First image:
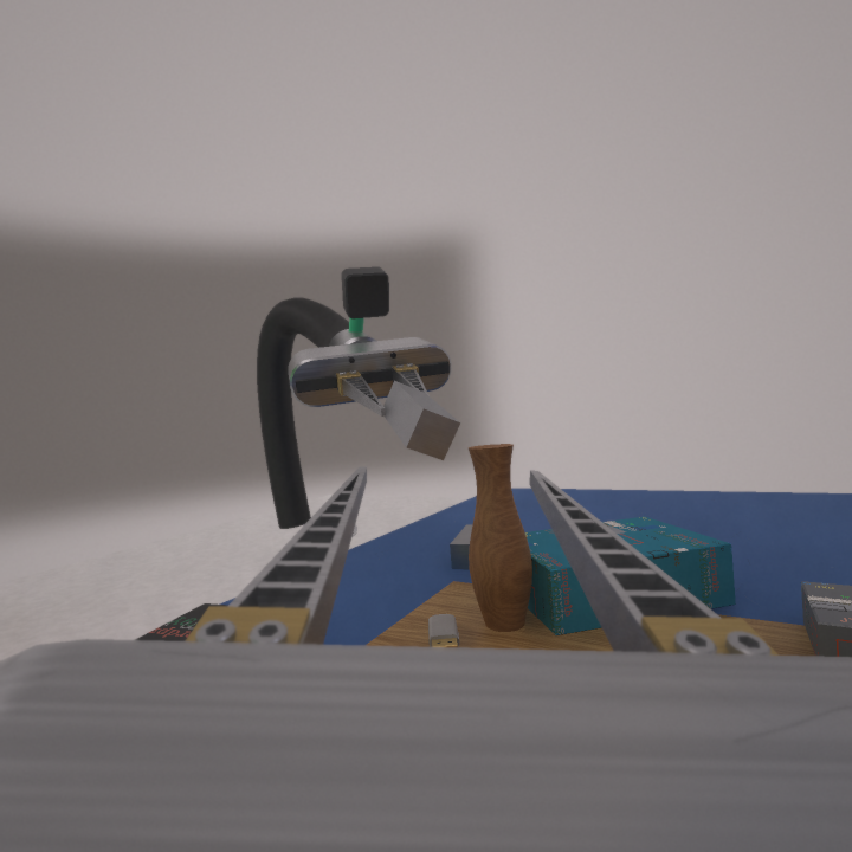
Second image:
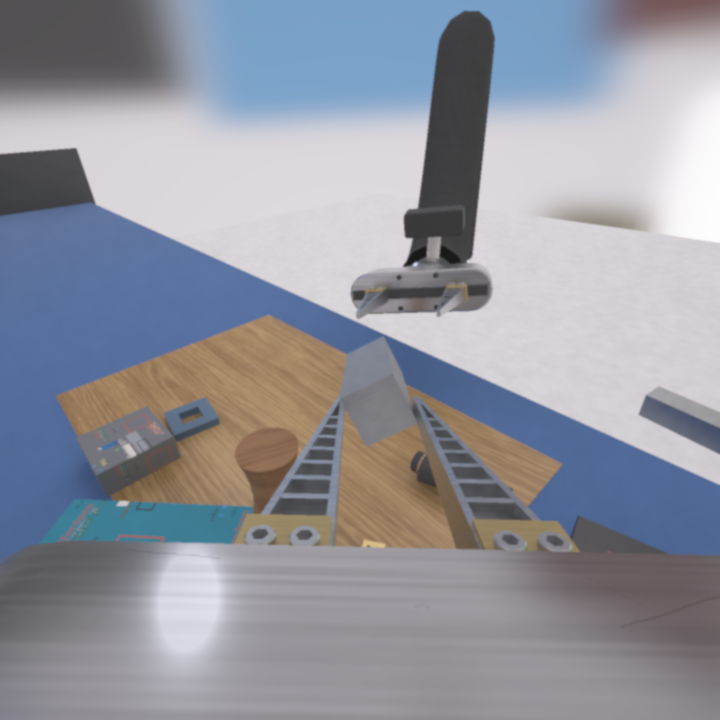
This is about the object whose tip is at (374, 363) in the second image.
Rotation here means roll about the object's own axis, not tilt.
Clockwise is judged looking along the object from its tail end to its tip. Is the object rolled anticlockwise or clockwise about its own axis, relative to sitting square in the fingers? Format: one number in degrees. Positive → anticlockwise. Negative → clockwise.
28
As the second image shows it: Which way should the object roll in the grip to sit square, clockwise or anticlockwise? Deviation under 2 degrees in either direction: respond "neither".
clockwise
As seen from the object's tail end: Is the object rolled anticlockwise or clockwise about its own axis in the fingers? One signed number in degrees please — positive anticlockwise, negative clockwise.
28
